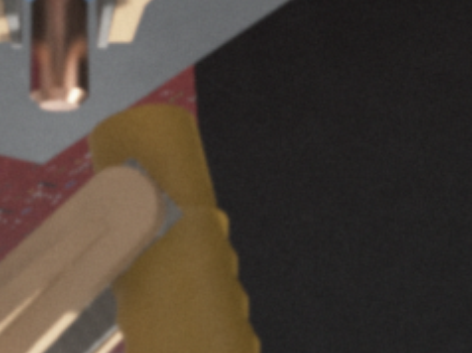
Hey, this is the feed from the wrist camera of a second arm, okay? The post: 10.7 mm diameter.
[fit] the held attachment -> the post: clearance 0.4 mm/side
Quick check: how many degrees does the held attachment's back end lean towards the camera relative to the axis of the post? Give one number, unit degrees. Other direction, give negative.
14
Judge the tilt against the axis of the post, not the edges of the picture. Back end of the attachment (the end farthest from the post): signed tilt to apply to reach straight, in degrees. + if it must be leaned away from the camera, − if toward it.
14°
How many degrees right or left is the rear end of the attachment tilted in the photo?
10° right.
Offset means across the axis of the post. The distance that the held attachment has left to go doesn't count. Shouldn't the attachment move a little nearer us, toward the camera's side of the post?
No
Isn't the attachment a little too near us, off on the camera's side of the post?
Yes
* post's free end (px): [59, 105]
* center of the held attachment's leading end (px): [140, 130]
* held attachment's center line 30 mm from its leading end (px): [182, 314]
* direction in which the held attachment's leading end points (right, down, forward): [-0.16, -0.88, 0.44]
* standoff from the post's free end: 9.0 mm
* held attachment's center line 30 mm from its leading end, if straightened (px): [144, 324]
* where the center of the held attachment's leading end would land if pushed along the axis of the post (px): [139, 75]
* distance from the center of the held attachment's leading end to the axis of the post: 23.3 mm
